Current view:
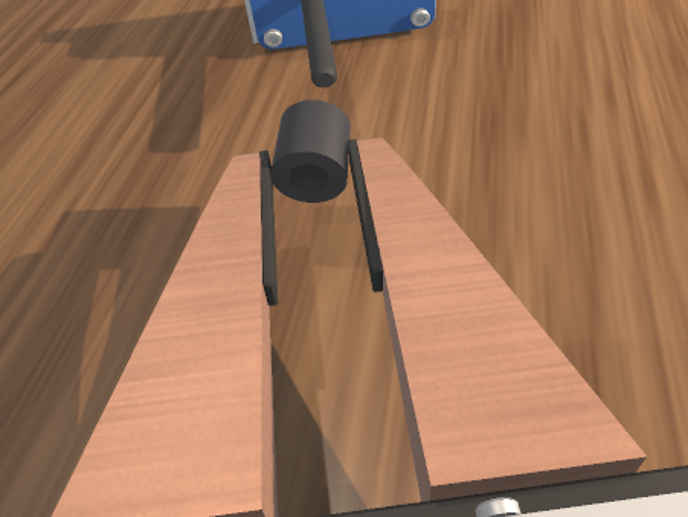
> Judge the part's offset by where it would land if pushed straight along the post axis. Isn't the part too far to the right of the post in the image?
No

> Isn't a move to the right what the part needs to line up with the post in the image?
Yes

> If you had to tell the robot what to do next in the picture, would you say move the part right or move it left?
I'd say move it right.

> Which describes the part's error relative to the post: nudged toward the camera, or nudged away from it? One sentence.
It's nudged toward the camera.

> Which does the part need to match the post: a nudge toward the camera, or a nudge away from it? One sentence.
It needs a nudge away from the camera.

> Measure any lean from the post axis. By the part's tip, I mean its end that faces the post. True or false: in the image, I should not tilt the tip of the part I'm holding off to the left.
False

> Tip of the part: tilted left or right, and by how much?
Right by 10.4°
